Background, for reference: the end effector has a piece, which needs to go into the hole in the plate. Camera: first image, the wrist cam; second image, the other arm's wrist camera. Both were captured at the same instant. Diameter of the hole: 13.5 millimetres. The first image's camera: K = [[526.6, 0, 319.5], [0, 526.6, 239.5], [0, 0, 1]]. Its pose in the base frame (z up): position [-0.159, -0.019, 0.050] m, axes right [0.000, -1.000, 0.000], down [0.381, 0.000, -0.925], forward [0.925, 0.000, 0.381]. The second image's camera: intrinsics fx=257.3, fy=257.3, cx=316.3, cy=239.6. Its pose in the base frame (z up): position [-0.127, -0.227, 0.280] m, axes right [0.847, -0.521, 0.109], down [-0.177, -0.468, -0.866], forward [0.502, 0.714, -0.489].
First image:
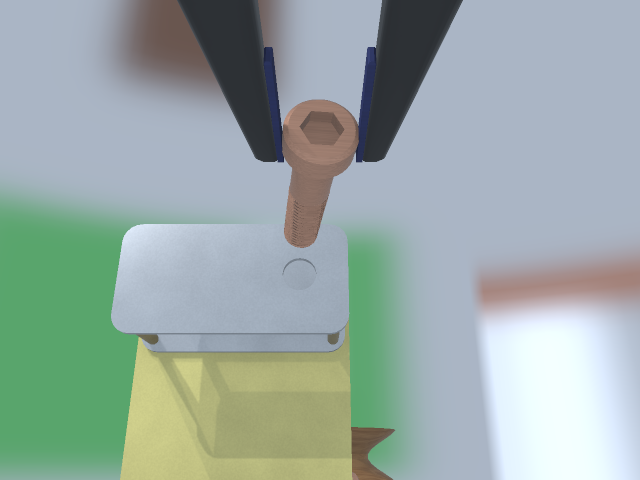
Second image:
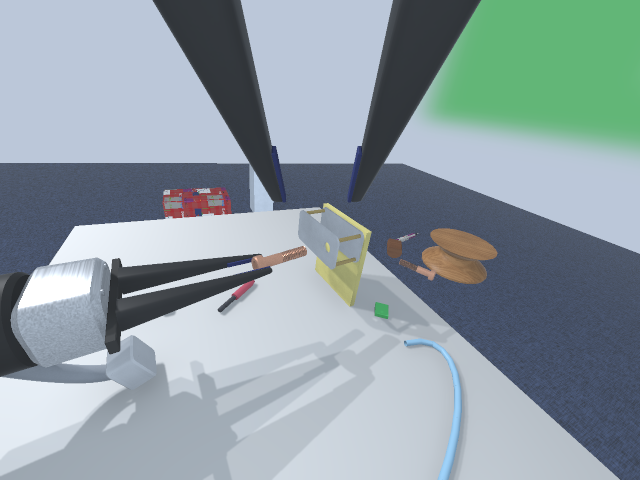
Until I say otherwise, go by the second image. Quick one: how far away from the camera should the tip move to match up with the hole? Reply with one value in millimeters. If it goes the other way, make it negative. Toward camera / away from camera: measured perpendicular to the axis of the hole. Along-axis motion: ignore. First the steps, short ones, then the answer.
The second image: tip at [304, 250], hole at [326, 247]
The first image: tip at [300, 232], hole at [299, 273]
Let g be the gap along the axis, d the offset away from the second image's camera, and s the offset downward in the second image
s ≈ -2.2 mm
In the second image it looks 26.1 mm out along the axis: 0.85 g + 0.53 d = 26.1
In the first image it looks 2.0 mm across the axis (right is positive): -0.87 d + 0.5 s = 2.0
Solving: g = 32.9 mm, d = -3.6 mm
=> 3.6

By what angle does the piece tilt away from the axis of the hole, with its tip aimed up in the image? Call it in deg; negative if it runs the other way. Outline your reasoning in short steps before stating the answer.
Tip at [304, 250]
50 mm back along its center line: [265, 262]
If it were straight, that would be at [263, 260]
The difference has a component of 2.9 px down in the image
At about 0.95 px/mm, that's 2.9 / 0.95 = 3.1 mm
Its rear end leans asin(3.1 / 50) = 4° that way, so its tip points up in the image
=> 4

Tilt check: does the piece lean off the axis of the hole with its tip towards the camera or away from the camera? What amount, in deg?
away, 6°
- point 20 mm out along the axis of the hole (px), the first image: [297, 256]
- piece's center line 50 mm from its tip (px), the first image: [316, 155]
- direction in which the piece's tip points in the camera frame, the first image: [-0.12, 0.39, 0.91]
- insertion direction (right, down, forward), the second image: [0.85, -0.18, 0.50]
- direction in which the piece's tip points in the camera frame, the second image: [0.78, -0.22, 0.59]
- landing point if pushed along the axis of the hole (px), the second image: [327, 245]
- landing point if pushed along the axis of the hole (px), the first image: [303, 264]

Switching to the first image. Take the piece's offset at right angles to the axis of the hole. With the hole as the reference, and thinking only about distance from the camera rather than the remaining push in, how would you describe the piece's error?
Further from the camera than the target
